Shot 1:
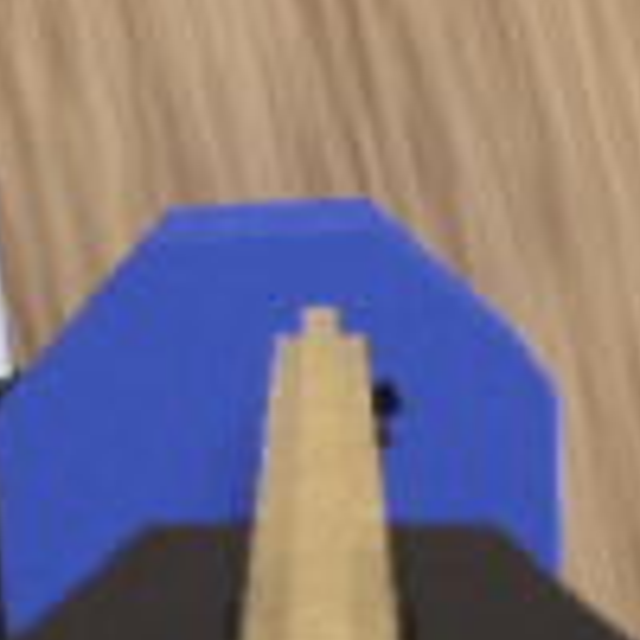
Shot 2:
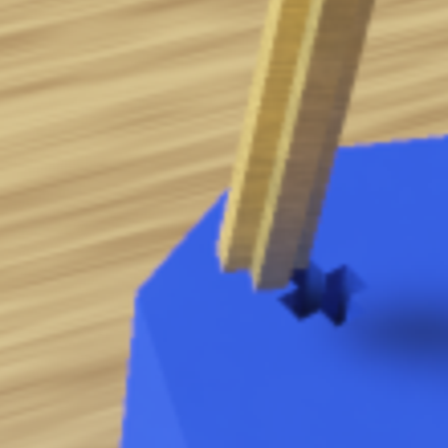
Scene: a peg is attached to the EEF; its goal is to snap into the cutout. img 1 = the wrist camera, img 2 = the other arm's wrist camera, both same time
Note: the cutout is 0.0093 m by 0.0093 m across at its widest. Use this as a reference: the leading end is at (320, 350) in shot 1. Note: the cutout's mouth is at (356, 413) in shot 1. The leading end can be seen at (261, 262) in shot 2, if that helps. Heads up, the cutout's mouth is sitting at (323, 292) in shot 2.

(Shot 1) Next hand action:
Swing the peg's back end 3 degrees toward the top of the picture, pivoting on its leading end. Twist it 26 degrees anticlockwise, as seen from its back end. Move the peg 0.004 m to the right and 0.009 m toward the bottom of the picture. Then slide it straight in.
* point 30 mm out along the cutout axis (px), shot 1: (366, 486)
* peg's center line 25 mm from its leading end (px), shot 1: (320, 418)
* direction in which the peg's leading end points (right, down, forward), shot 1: [0.00, -0.14, 0.99]
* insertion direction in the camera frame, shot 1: [-0.01, -0.09, 1.00]
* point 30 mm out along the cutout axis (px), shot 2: (364, 73)
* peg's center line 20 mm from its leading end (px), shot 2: (296, 112)
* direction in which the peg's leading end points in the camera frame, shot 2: [-0.11, 0.67, 0.73]
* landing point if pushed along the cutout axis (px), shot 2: (251, 326)
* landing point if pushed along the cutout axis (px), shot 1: (319, 333)

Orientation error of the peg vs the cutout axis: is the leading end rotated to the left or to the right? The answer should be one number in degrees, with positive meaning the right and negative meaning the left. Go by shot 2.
-3

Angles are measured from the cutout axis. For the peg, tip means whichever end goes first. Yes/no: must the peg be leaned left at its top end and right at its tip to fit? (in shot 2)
yes
